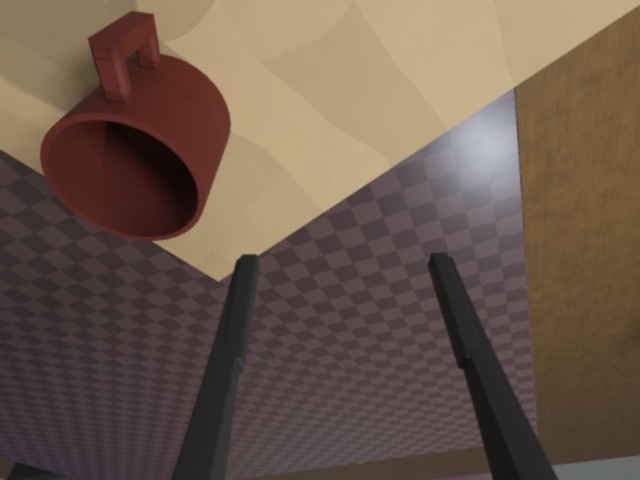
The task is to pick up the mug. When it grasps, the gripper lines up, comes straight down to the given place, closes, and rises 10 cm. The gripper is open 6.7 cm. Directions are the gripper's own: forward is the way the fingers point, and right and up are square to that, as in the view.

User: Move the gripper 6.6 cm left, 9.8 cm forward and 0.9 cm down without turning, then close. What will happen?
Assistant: It's held firmly, and lifts cleanly.
